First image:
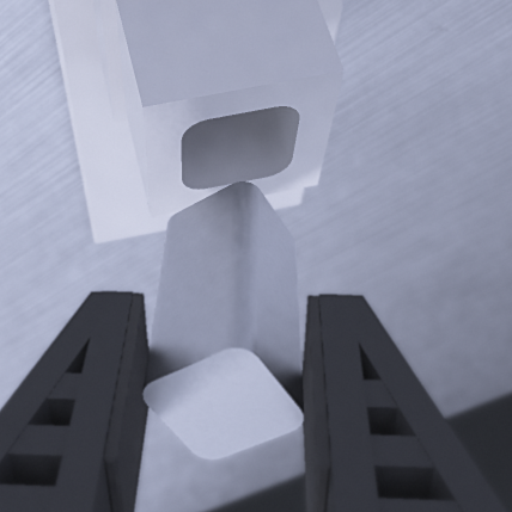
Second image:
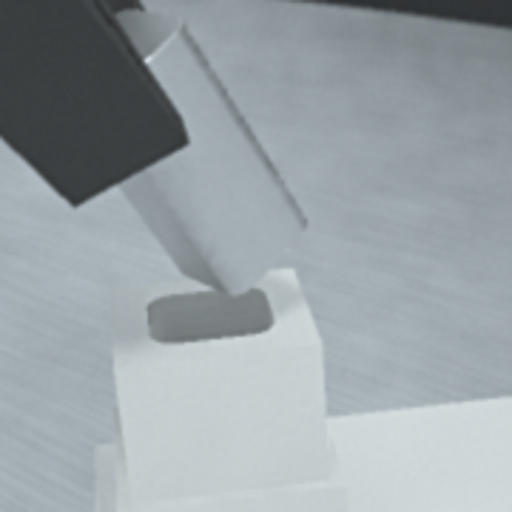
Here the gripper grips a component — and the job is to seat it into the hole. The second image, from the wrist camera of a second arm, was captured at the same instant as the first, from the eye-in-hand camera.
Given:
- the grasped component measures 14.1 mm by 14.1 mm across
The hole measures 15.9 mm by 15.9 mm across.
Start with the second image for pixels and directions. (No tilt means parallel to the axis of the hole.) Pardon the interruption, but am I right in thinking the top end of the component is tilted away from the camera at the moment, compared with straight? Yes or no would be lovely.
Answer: No

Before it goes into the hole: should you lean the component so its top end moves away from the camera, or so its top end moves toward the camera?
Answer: away

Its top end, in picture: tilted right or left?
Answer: left

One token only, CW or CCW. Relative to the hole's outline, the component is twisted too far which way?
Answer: CCW

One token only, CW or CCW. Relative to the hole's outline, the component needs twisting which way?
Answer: CW

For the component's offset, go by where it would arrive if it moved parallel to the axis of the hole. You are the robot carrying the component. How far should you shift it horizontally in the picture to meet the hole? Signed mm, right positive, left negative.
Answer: -5.0 mm

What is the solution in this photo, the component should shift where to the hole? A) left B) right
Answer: A

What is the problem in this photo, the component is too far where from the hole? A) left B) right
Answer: B

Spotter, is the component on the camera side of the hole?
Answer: Yes

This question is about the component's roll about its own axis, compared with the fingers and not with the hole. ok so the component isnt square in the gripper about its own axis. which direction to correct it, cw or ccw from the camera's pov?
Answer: cw

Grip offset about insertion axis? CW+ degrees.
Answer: -32°
